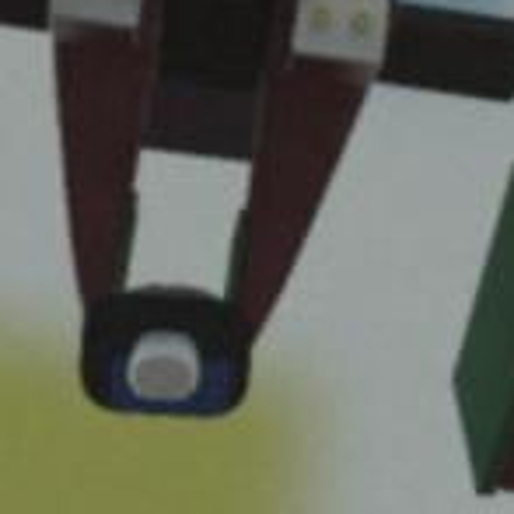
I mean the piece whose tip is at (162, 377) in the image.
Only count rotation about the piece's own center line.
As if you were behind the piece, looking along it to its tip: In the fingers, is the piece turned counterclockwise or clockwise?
Clockwise

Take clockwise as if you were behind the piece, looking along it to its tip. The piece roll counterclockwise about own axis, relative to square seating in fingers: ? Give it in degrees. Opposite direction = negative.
-6

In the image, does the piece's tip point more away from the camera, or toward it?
Toward
